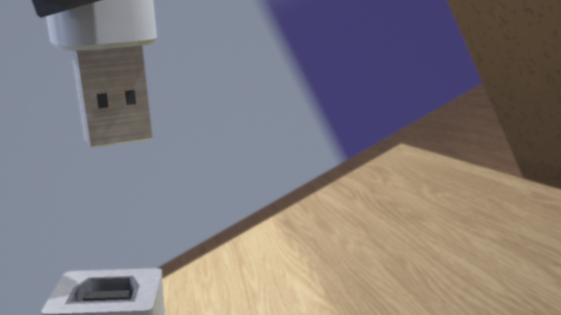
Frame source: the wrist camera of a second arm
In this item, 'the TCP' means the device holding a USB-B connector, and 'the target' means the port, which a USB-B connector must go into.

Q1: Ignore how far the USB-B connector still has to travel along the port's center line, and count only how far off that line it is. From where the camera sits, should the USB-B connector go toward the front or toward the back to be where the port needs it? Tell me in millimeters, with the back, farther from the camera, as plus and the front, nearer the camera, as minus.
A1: +0.9 mm
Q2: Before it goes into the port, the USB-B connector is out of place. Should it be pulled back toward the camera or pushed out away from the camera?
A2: Pushed out
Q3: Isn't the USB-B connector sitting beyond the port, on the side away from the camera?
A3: No
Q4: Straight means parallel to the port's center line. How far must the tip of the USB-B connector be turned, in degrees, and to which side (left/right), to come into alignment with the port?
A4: 2 degrees, left
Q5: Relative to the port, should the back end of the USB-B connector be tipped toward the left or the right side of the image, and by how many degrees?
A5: Toward the right side, 2 degrees
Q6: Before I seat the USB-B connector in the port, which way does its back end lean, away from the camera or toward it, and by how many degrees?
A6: Toward the camera, by 2 degrees.
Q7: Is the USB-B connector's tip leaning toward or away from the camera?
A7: It's leaning away from the camera.
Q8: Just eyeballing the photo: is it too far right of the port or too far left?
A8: It's too far right.
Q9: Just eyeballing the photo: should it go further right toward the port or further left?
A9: It should go further left.
